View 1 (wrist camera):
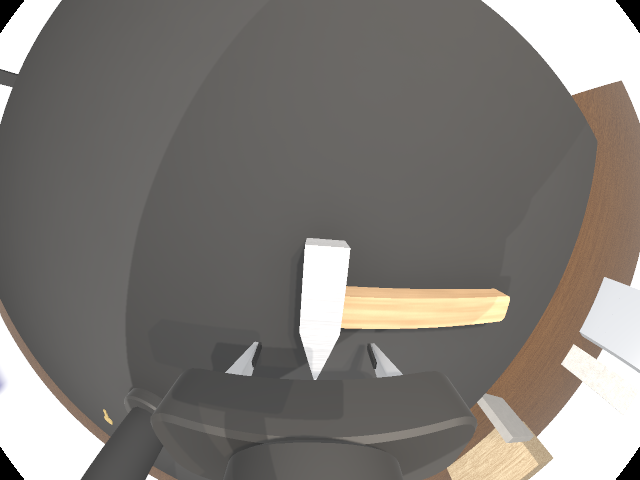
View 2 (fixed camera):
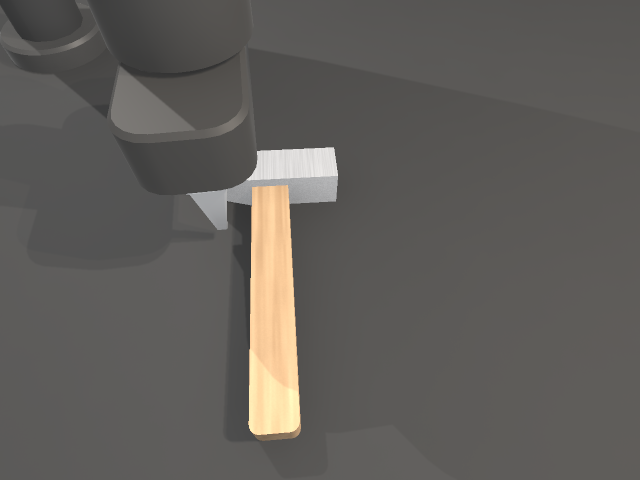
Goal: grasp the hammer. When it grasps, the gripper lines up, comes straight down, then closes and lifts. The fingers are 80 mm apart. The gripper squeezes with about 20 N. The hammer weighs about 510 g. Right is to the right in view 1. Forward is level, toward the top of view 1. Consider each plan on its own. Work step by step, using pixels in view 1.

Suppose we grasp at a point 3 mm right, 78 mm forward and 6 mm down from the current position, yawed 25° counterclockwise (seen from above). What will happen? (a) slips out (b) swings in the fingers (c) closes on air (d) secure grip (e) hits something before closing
Open fingertips: (264, 265) and (372, 219)
Their height above the table: 8 mm
Way in: clear.
The fingers overlap it by 19 mm from their tips.
They meet a corner or a slope.
That's too steep for friction to hold.
Answer: a

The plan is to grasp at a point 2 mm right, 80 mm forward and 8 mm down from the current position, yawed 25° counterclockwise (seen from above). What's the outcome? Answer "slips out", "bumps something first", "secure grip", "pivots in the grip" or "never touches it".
Open fingertips: (264, 262) and (371, 216)
Their height above the table: 6 mm
Way in: clear.
The fingers overlap it by 21 mm from their tips.
They meet a corner or a slope.
That's too steep for friction to hold.
Answer: slips out

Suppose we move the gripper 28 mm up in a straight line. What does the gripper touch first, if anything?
Path of the gripper's tip: (314, 347) to (314, 371)
Height above the table: 14 mm to 42 mm
Nothing is in the way.
Answer: Nothing
